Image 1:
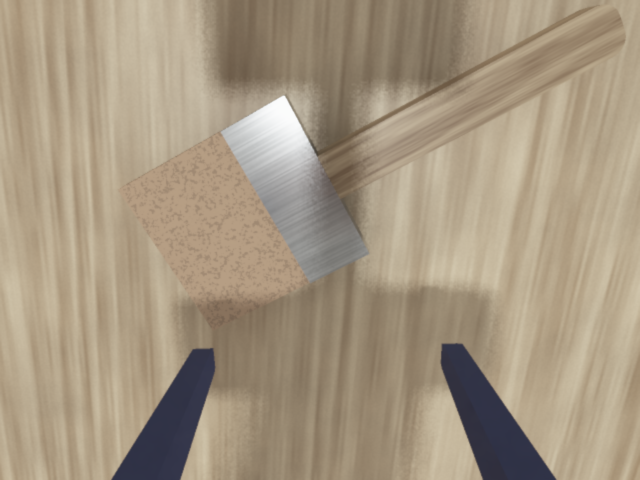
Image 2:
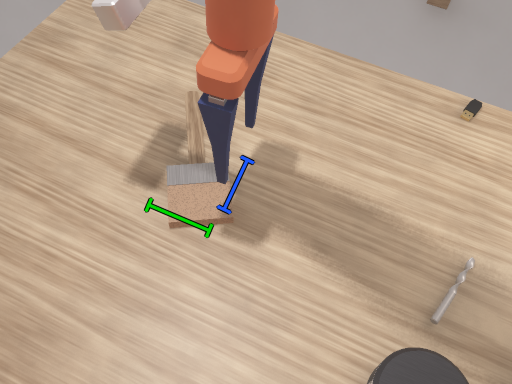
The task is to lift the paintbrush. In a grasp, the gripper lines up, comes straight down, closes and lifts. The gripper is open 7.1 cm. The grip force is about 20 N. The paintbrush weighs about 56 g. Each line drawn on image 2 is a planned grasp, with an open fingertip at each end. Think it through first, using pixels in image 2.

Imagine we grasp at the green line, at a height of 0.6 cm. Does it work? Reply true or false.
Open fingertips: (148, 204) and (209, 230)
Way in: clear.
The fingers overlap it by 0.6 cm from their tips.
They meet a corner or a slope.
That's too steep for friction to hold.
Answer: false
